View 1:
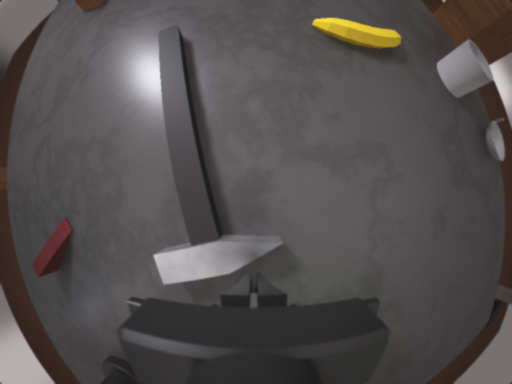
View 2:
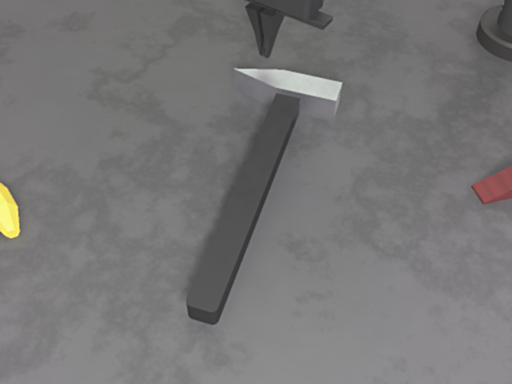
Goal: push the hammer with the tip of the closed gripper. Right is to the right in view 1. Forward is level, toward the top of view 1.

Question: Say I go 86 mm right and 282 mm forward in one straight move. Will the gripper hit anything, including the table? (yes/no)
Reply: no
